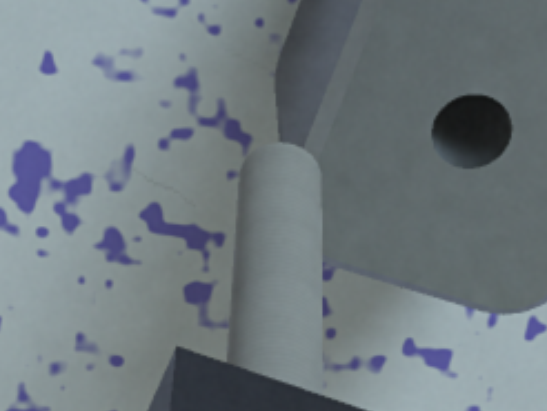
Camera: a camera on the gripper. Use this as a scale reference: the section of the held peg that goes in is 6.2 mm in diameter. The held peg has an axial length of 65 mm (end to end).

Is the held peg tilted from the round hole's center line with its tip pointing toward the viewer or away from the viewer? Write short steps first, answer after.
If it were straight, the held peg would be seen about 26° from end-on
It's seen about 29° from end-on
Its rear end leans 29 - 26 = 3° away from the viewer, so its tip points toward the viewer
Answer: Toward
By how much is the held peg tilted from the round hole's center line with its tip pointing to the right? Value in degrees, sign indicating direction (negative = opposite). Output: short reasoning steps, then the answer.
Tip at (280, 179)
20 mm back along its center line: (275, 327)
If it were straight, that would be at (291, 315)
The difference has a component of 17.7 px to the left
At about 15.09 px/mm, that's 17.7 / 15.09 = 1.2 mm
Its rear end leans asin(1.2 / 20) = 3° that way, so its tip points to the right
Answer: +3
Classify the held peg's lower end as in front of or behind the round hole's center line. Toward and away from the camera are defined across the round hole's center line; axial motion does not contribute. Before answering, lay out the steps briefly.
Tip at (280, 179), round hole at (471, 131)
Gap along the axis ≈ 8.1 mm
Pushed straight in, it lands at (276, 133)
Its miss has a component of 35.8 px toward the viewer
Scale that way ≈ 11.62 px/mm
Offset = 35.8 / 11.62 = 3.1 mm
Answer: In front
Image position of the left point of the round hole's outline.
(431, 139)
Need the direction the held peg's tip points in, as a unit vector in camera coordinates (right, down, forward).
[0.00, -0.61, 0.79]
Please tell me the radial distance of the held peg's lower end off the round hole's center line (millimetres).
15.4
